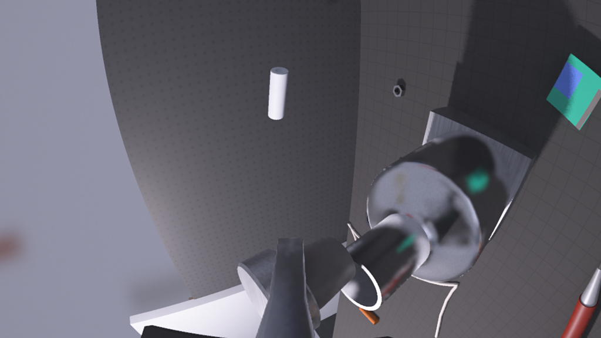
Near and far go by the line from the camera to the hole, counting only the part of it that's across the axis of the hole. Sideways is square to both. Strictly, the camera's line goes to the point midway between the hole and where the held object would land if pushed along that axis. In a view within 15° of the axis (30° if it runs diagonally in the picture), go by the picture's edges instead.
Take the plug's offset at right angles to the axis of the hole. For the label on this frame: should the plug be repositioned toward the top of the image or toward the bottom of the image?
Bottom
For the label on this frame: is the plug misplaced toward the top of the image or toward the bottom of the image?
Top
